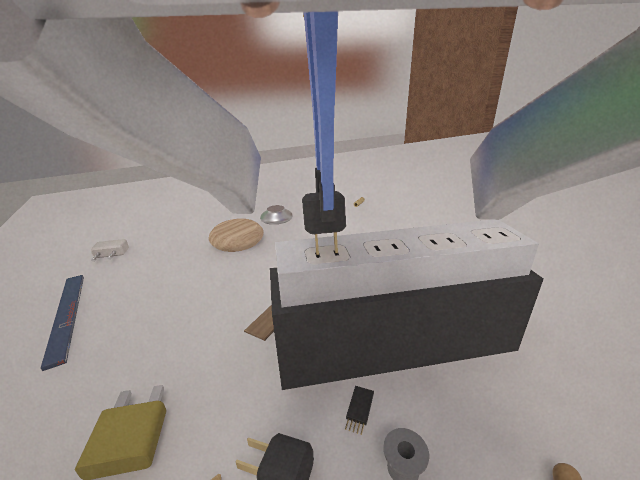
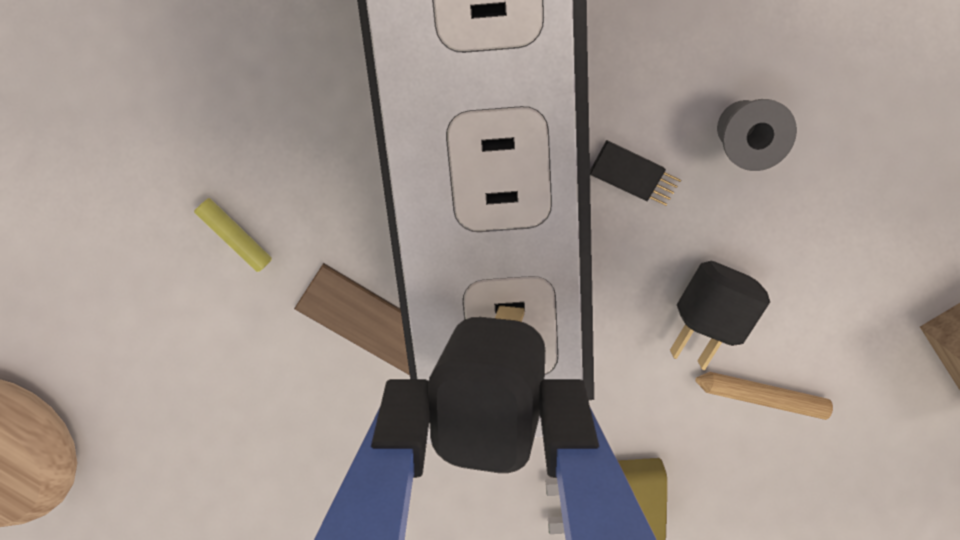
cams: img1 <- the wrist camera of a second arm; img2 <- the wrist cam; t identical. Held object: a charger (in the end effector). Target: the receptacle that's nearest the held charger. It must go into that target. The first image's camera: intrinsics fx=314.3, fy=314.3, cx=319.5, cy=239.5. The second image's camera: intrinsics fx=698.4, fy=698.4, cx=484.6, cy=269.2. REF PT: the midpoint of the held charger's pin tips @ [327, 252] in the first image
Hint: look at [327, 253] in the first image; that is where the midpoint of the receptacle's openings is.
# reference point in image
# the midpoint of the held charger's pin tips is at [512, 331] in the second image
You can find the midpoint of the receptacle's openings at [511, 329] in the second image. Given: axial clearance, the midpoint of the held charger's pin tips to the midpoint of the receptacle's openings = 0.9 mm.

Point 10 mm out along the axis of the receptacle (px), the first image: [326, 240]
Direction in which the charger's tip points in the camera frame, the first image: [0.08, 0.96, 0.26]
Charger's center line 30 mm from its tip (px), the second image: [487, 399]
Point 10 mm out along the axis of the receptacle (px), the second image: [512, 349]
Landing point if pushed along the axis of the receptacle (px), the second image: [511, 329]
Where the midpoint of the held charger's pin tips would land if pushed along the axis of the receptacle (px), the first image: [327, 254]
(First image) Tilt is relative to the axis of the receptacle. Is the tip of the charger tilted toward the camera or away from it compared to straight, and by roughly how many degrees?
Toward the camera, 12°
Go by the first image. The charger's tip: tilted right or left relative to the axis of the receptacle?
Right
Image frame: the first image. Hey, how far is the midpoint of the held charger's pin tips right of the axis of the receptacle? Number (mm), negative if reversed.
0.0
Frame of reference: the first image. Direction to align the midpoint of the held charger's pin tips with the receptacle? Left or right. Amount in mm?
0.0 mm
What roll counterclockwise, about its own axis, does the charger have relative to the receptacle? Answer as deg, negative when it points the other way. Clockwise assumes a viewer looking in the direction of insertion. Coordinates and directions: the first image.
-4
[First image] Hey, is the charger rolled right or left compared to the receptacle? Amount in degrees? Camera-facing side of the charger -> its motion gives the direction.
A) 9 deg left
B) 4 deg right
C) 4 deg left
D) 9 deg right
C
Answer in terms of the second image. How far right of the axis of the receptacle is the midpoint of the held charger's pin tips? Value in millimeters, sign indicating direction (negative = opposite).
0.2
